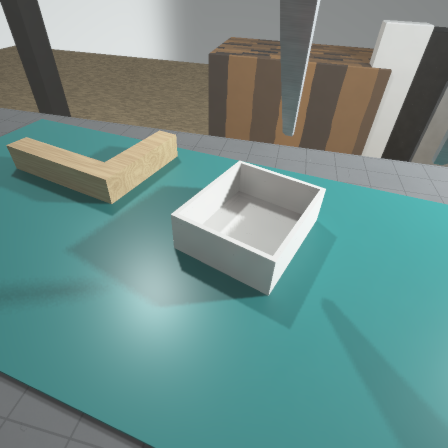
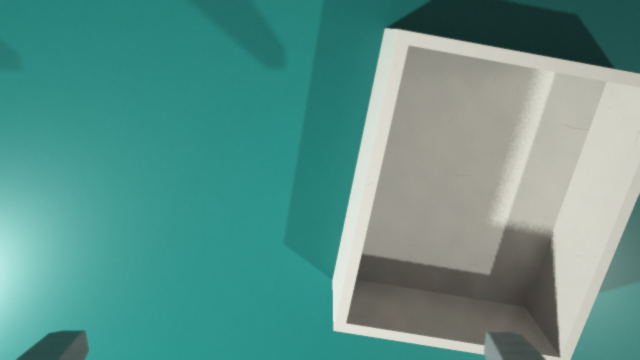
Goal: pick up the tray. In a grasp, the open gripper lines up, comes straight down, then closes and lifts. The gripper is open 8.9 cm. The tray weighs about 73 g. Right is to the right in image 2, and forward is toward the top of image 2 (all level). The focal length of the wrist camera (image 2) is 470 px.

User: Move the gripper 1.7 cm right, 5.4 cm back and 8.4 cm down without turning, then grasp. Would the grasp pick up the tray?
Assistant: No

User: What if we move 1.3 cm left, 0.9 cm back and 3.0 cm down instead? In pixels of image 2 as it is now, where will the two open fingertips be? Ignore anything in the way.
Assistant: (95, 299) and (402, 300)

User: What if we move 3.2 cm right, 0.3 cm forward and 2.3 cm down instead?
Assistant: (244, 276) and (580, 276)

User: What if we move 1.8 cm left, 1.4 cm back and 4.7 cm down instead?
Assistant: (108, 286) and (379, 286)

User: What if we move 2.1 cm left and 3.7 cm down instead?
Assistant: (77, 261) and (375, 262)

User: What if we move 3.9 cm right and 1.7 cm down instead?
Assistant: (267, 299) and (615, 299)

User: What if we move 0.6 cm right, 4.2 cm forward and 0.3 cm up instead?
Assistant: (78, 167) and (547, 166)
